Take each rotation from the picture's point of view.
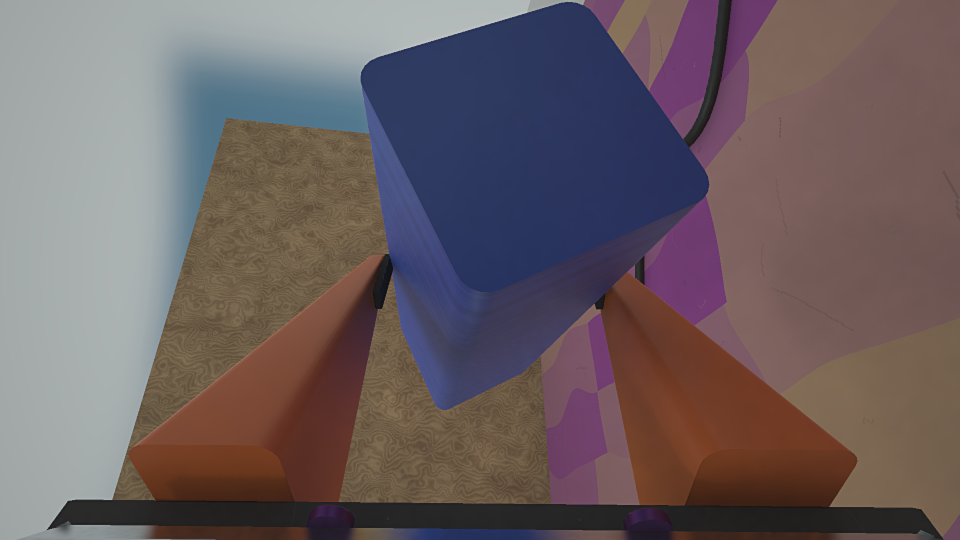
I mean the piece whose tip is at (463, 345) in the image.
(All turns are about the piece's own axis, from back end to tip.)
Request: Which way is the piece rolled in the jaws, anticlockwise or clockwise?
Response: Anticlockwise
